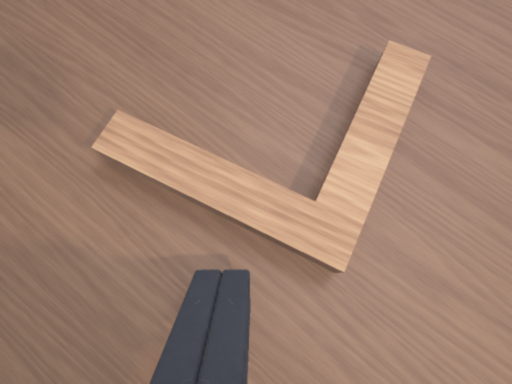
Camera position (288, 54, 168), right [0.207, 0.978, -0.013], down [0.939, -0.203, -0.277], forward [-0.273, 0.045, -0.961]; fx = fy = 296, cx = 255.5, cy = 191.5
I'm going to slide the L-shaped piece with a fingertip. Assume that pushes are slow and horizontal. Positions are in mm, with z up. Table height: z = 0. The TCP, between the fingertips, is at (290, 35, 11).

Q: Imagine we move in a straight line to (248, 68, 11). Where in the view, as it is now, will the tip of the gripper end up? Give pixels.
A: (268, 198)

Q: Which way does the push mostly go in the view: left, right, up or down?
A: up

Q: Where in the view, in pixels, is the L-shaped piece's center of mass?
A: (289, 163)

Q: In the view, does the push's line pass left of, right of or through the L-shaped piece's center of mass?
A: Through it

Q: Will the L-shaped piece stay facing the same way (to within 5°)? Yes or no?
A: Yes
